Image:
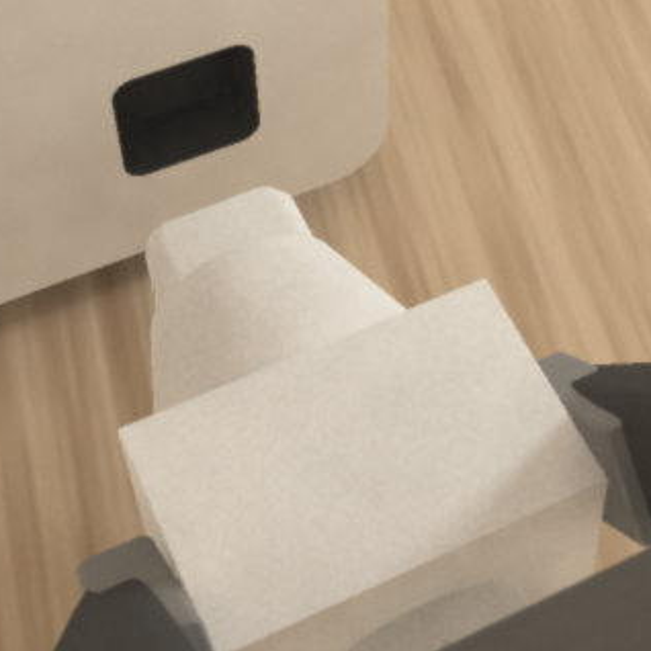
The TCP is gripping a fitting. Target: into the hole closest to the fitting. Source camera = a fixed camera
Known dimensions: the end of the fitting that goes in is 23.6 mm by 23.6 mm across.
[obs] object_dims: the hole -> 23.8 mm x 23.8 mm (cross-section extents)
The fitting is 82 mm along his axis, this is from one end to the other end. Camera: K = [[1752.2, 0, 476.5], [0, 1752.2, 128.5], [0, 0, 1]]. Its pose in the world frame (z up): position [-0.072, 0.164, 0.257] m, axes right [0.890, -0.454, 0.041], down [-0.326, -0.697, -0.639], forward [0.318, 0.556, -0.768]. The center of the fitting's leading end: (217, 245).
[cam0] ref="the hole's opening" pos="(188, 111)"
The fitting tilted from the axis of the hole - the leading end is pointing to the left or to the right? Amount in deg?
0 degrees
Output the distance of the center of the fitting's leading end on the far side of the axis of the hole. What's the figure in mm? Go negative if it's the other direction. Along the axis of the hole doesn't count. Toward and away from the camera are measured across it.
4.5
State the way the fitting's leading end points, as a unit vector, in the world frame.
[0.00, 1.00, 0.00]
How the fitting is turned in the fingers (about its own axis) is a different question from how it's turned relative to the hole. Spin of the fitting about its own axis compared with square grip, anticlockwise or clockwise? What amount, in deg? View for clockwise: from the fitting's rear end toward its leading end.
0 degrees
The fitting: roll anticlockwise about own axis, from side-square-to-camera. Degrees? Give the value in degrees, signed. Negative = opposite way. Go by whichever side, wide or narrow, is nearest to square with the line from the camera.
-10
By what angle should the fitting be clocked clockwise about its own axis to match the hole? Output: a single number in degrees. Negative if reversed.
1
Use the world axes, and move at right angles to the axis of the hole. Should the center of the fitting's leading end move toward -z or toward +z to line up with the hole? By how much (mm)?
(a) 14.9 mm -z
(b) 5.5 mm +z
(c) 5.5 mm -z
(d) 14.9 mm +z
b
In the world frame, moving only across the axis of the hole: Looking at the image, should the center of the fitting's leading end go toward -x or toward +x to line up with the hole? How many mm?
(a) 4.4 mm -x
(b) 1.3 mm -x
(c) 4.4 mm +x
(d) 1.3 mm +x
c
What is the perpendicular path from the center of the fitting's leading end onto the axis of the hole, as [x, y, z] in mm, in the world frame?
[4.4, 0.0, 5.5]
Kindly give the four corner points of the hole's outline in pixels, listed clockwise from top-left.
(108, 86), (253, 38), (261, 134), (126, 182)
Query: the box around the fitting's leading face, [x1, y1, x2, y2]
[146, 181, 283, 306]
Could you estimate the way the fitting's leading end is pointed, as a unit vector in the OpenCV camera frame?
[-0.45, -0.70, 0.56]
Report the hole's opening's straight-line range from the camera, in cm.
28.5 cm
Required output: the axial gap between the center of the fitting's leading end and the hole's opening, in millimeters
22.7 mm
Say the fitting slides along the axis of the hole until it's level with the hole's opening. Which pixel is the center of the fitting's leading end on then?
(165, 142)
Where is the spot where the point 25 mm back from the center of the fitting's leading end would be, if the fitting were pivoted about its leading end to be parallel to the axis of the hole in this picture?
(280, 369)
